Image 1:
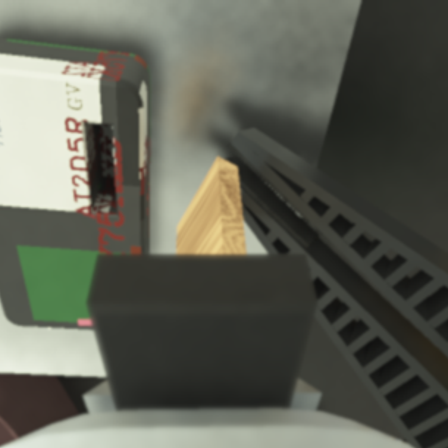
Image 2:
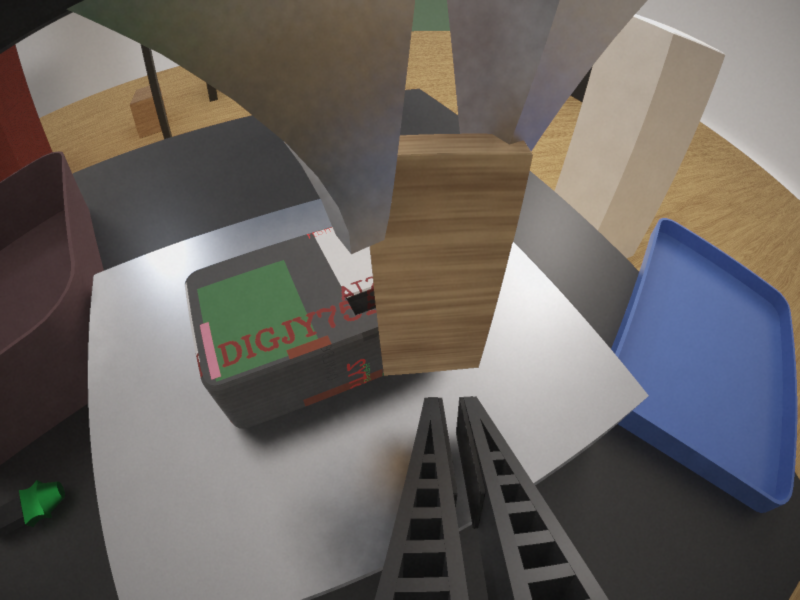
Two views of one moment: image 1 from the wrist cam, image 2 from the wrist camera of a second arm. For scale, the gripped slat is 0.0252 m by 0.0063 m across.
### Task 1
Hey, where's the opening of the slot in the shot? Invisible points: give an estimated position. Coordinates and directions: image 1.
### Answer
(101, 172)
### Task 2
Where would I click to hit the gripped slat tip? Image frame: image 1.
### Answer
(205, 197)
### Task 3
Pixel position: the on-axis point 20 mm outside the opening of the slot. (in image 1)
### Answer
(90, 206)
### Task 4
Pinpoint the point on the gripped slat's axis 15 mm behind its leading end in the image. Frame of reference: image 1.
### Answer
(206, 227)
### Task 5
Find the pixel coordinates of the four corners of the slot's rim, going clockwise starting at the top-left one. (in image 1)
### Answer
(83, 122), (112, 125), (116, 215), (91, 213)
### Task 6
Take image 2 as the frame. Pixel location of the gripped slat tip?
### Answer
(430, 362)
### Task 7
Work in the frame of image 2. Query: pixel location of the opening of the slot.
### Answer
(389, 291)
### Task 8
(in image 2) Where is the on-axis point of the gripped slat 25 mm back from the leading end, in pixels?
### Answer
(435, 304)
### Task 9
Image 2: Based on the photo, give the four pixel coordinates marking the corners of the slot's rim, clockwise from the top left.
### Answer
(345, 296), (419, 271), (430, 287), (355, 314)
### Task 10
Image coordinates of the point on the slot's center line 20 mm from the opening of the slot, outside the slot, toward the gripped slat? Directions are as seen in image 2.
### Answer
(391, 244)
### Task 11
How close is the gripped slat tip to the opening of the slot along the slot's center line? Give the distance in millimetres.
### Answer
4.2 mm
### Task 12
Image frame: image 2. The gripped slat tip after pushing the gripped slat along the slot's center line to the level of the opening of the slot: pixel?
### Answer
(428, 369)
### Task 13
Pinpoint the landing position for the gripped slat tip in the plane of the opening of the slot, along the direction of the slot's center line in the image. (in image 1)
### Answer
(205, 191)
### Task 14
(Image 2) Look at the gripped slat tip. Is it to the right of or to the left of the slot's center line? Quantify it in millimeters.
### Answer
Right, 14.3 mm
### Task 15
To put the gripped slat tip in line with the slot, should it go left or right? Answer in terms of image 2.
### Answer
Left
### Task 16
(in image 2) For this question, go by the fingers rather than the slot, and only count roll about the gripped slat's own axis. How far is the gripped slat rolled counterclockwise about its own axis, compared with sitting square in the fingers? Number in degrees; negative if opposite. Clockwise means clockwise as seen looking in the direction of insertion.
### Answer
-28
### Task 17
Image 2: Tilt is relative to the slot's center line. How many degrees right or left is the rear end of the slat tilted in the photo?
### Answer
4° left.
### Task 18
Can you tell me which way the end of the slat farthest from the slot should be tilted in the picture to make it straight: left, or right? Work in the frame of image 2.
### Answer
Right
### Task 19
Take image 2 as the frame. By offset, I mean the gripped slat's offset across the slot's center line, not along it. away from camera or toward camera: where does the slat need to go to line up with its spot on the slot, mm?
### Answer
away from camera, 27.0 mm
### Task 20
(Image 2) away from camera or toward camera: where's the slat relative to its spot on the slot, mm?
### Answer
toward camera, 27.0 mm
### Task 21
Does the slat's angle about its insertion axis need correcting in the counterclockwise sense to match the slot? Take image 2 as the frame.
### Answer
Yes.
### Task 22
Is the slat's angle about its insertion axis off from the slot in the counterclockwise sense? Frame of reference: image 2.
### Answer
No.
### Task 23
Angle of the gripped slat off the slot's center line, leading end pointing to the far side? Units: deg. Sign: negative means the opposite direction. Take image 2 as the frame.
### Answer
2
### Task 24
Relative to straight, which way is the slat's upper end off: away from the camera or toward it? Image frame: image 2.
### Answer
Its upper end is off toward the camera.
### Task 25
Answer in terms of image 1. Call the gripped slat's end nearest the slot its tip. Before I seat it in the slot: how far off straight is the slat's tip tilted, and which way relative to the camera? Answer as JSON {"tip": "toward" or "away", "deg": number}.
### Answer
{"tip": "toward", "deg": 5}
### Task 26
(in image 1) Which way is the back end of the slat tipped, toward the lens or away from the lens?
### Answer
Away from the lens
